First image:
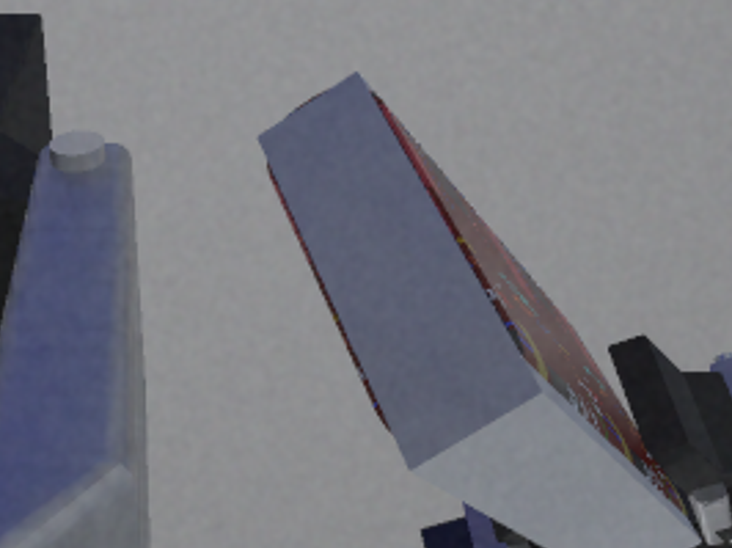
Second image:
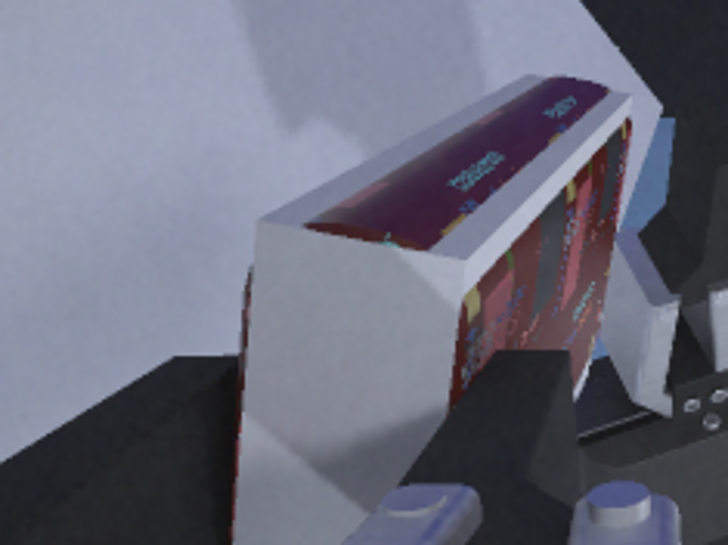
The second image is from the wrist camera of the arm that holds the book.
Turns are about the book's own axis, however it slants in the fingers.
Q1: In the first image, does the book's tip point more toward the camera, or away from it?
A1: Toward
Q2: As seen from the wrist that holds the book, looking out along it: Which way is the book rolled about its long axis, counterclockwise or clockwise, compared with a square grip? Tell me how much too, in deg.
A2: Clockwise, 13°
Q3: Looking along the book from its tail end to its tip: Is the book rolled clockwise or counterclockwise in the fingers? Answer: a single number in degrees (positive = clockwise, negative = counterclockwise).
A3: +13
